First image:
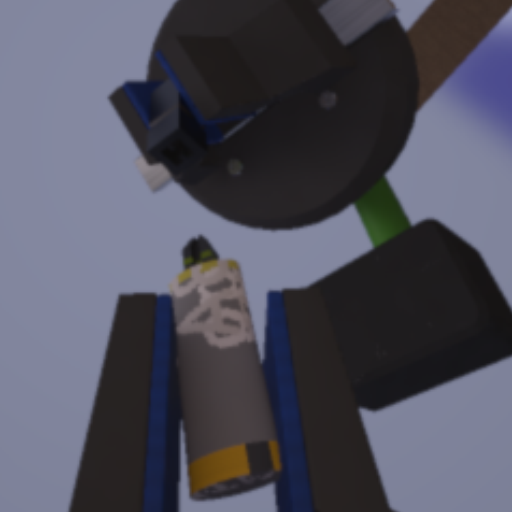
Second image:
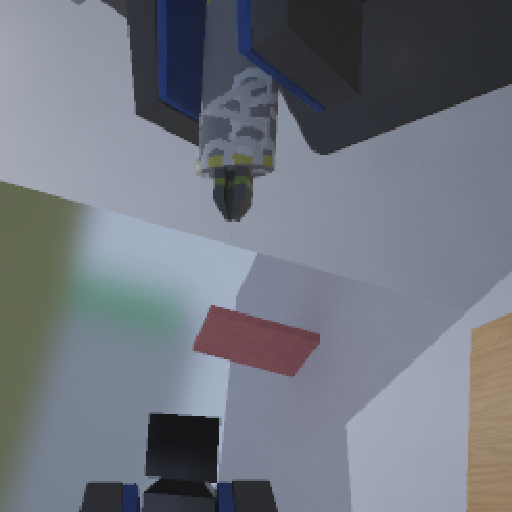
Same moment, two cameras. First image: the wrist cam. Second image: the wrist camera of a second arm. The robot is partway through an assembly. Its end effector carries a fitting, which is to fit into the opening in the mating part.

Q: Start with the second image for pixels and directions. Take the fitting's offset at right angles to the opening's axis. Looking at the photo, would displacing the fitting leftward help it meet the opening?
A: Yes

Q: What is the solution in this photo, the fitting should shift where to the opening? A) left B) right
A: A

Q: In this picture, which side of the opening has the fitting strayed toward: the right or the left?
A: It has strayed toward the right.

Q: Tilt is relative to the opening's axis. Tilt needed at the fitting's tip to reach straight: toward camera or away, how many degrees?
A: Toward, 8°

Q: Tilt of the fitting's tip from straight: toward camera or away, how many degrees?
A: Away, 8°
